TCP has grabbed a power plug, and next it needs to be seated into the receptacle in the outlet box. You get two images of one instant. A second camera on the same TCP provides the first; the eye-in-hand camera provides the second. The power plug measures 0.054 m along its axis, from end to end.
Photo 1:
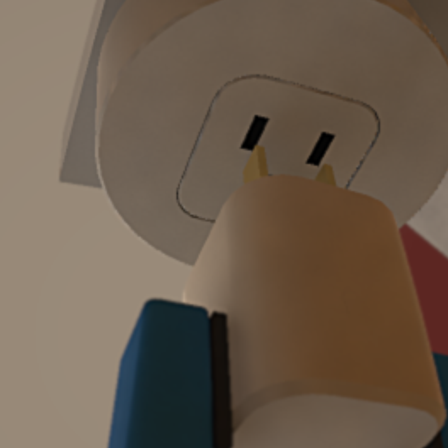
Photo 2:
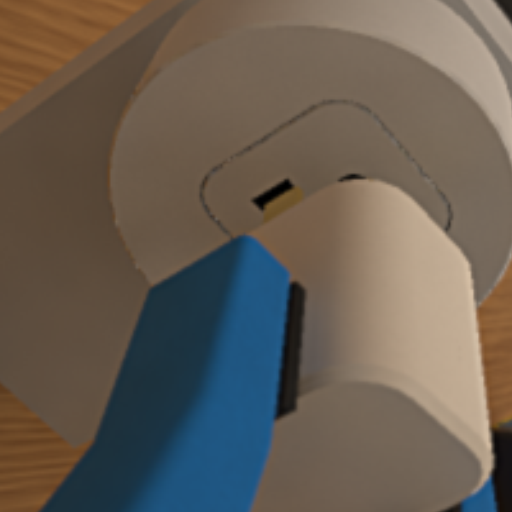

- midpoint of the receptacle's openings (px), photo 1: (277, 163)
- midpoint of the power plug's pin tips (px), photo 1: (275, 187)
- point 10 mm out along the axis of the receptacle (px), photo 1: (287, 200)
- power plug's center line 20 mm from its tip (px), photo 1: (287, 271)
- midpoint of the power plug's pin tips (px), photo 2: (336, 207)
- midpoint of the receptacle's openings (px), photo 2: (324, 207)
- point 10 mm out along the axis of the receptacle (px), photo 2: (317, 245)
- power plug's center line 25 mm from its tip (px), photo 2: (331, 316)
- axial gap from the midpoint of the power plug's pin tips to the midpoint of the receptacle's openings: 3.2 mm
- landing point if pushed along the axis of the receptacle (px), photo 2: (338, 196)
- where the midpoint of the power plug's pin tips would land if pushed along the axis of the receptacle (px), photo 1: (273, 176)
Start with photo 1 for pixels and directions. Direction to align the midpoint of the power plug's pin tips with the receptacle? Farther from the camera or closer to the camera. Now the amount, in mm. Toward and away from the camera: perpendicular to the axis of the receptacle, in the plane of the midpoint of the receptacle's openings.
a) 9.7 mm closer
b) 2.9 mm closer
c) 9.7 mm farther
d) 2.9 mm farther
b
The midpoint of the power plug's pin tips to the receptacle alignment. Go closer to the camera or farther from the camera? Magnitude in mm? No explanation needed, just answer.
2.9 mm closer
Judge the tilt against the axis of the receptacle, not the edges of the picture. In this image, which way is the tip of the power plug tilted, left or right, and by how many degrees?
Right, 4 degrees
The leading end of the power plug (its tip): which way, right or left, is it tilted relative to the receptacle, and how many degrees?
Right, 4°
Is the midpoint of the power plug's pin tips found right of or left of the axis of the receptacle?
left
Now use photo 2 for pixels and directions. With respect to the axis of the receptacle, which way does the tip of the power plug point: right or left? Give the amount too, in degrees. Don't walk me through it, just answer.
4° left
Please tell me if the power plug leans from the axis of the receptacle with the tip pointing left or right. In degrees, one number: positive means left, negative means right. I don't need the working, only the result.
4
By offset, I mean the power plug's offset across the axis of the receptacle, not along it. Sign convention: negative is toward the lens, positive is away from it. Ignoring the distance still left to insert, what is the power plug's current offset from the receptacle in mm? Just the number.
-2.6
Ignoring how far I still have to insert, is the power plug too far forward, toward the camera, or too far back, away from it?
It's too far forward.
